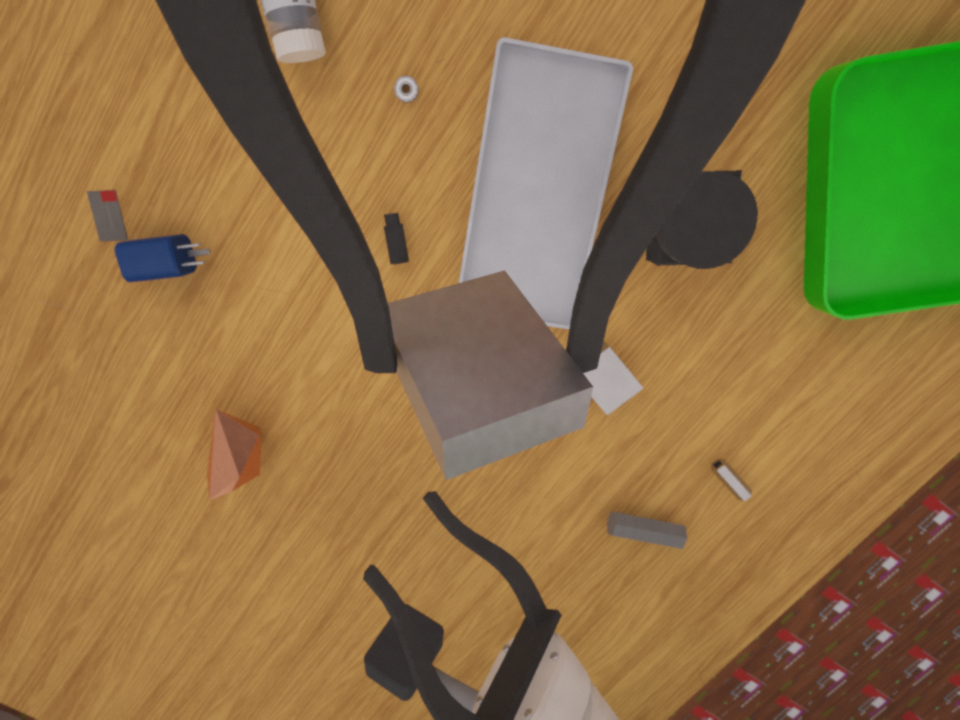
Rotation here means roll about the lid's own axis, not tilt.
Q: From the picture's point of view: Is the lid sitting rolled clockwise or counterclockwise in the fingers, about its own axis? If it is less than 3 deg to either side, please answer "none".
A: counterclockwise
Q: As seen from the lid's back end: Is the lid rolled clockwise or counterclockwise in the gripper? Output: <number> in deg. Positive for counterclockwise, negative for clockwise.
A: 24
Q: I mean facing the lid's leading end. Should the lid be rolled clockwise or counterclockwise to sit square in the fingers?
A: counterclockwise
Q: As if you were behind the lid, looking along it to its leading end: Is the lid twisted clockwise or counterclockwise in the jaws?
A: counterclockwise
